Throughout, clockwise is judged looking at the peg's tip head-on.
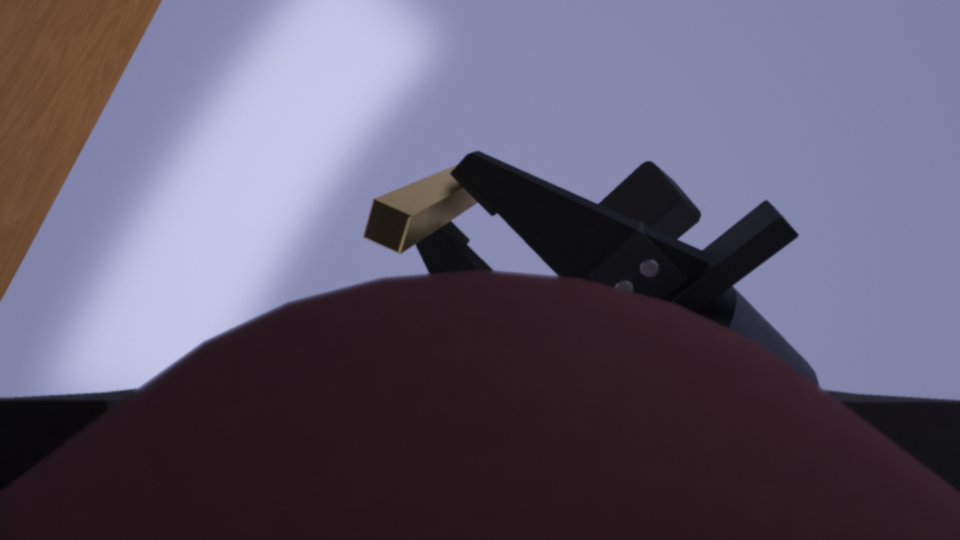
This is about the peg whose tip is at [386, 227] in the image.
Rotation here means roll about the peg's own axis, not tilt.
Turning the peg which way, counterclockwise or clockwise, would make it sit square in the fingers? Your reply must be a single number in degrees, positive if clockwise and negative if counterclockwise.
23
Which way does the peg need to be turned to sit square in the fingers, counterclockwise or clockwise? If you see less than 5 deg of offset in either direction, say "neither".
clockwise
